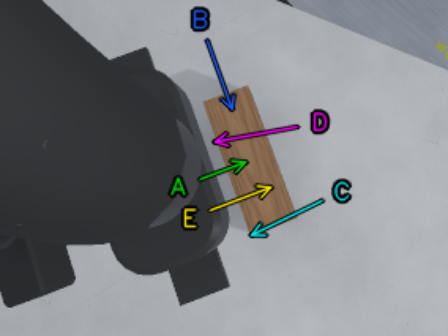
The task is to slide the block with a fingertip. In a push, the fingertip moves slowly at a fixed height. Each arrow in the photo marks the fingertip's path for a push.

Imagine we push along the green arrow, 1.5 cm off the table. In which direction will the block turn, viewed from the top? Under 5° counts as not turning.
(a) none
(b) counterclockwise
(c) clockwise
a
